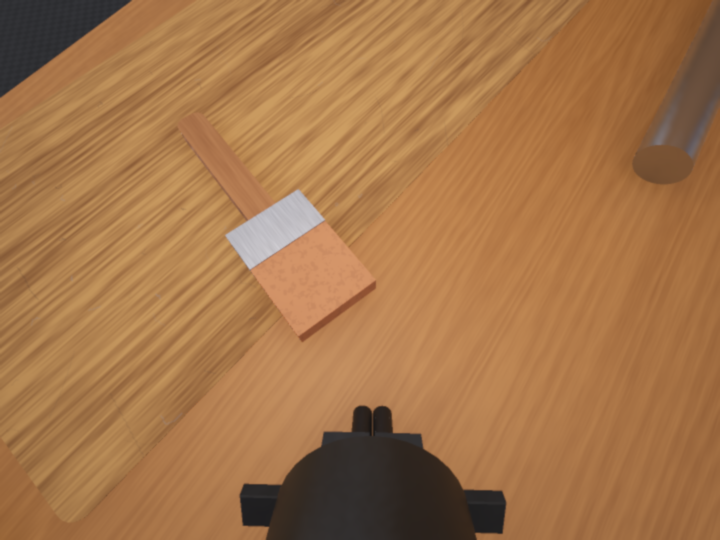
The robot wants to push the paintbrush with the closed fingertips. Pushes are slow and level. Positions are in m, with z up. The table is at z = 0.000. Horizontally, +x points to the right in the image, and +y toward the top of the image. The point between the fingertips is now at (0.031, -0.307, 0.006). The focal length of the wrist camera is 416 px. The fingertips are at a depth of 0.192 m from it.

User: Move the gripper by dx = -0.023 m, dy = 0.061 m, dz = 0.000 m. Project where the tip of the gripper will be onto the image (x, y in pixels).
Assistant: (326, 295)

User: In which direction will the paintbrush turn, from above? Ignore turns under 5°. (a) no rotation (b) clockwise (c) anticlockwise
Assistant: a
